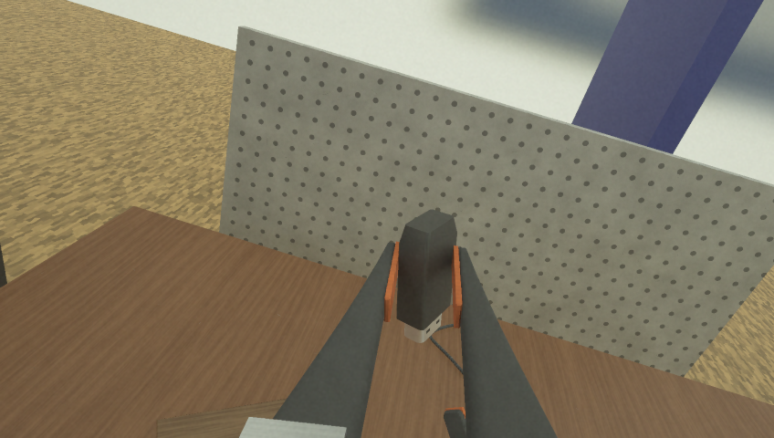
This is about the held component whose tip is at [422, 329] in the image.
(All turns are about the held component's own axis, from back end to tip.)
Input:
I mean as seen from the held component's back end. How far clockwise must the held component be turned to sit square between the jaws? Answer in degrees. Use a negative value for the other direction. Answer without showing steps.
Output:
-31
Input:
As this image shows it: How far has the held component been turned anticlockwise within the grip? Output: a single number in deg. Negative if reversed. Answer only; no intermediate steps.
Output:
-31
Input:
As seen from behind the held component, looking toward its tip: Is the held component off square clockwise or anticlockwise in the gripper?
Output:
Clockwise
